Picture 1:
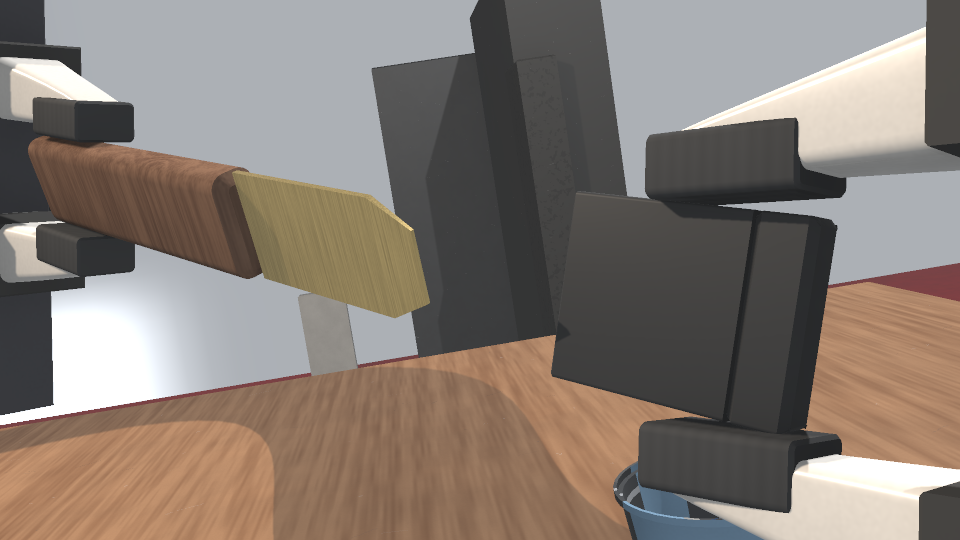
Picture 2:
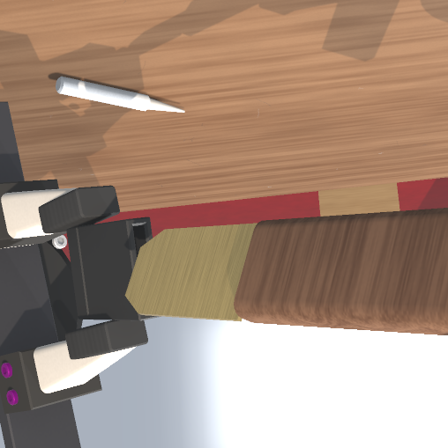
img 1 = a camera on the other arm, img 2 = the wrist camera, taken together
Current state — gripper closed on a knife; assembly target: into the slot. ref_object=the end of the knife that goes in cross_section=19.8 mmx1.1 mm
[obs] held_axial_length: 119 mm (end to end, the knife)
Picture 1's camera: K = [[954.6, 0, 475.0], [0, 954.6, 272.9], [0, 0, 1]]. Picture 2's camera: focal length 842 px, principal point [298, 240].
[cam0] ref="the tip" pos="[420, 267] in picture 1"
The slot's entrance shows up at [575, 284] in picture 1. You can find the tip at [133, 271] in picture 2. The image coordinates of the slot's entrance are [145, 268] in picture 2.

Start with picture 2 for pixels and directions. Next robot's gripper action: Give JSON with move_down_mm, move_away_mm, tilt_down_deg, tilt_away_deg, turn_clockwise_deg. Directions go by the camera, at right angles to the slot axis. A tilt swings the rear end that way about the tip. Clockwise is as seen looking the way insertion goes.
{"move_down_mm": -0.6, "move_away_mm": 13.6, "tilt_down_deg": -2, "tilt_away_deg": -2, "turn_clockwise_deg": -28}
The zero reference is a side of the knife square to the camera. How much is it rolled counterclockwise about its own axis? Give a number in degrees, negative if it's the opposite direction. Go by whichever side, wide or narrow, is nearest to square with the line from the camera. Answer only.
-20
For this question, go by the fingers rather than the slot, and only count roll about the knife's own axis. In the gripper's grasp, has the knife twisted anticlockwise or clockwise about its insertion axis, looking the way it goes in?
Clockwise
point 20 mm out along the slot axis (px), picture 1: [469, 265]
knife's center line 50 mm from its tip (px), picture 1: [224, 219]
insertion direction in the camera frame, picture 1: [0.75, 0.14, -0.64]
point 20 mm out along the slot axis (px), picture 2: [190, 265]
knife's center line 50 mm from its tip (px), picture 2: [282, 271]
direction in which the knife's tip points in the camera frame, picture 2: [-0.69, 0.03, 0.72]
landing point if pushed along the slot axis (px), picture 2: [96, 273]
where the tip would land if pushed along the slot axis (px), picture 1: [515, 286]
